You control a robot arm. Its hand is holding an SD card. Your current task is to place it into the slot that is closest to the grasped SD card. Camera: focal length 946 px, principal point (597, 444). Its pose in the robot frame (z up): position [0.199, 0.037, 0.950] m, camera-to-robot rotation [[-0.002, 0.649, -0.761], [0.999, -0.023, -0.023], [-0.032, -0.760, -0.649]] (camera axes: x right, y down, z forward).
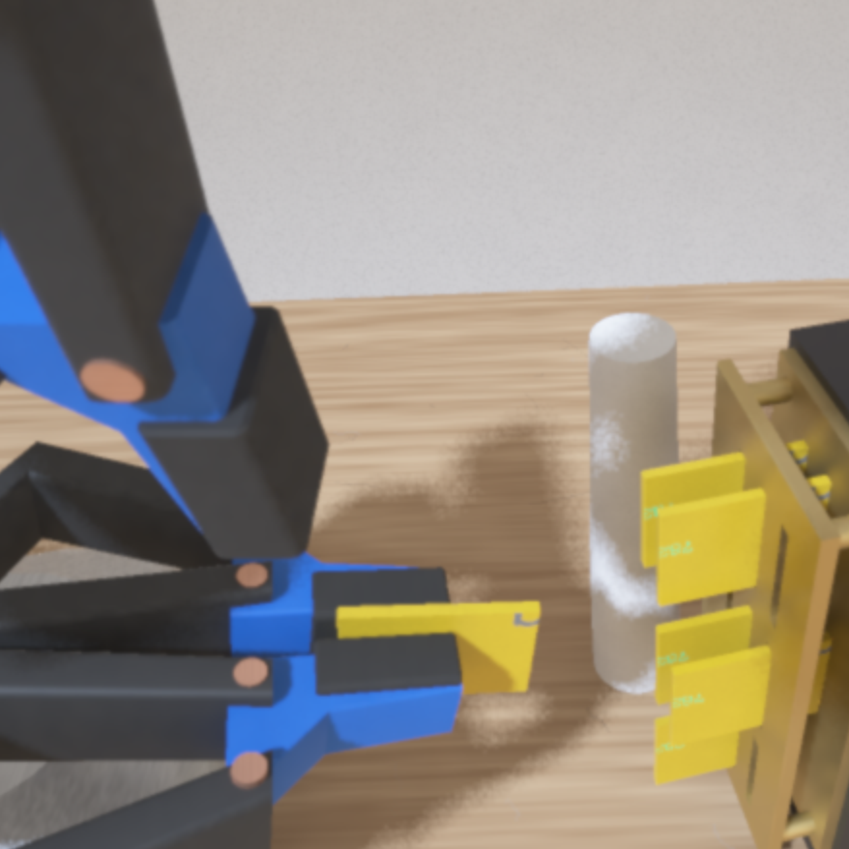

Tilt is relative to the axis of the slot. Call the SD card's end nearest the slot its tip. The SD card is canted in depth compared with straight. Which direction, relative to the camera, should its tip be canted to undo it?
Toward the camera

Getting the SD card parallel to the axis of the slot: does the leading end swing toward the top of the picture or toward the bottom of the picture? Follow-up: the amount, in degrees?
10 degrees up

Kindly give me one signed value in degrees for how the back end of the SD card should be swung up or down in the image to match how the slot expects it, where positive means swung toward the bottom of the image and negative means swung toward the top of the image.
+10°

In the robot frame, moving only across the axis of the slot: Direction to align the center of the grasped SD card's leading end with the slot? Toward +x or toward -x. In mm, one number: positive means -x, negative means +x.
1

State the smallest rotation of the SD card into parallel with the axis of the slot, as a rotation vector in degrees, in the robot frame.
[9, 2, 5]

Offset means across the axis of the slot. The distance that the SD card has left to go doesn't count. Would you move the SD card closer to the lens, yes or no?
Yes

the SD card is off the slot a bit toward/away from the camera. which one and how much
away, 2 mm

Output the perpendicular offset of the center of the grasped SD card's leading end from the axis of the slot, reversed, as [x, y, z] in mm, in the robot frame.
[-0.7, -0.2, 3.5]

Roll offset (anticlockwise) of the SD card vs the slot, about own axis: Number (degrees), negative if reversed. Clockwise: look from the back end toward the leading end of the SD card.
-5

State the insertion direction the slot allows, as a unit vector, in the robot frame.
[-0.24, 0.97, 0.00]

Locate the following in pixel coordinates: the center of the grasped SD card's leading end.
(533, 648)

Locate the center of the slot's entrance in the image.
(778, 579)

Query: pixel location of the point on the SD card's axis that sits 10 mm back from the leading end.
(474, 650)

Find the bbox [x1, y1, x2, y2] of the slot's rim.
[769, 524, 788, 630]

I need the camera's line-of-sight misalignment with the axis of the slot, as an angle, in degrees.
72

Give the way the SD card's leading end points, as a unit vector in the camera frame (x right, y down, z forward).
[0.98, 0.00, 0.20]

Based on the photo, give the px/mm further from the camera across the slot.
1.8

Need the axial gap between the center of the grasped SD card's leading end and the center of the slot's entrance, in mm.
45

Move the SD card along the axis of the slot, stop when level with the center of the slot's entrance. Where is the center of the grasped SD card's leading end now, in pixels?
(778, 595)

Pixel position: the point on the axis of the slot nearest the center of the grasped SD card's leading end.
(530, 632)

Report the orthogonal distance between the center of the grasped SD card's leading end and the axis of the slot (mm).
4
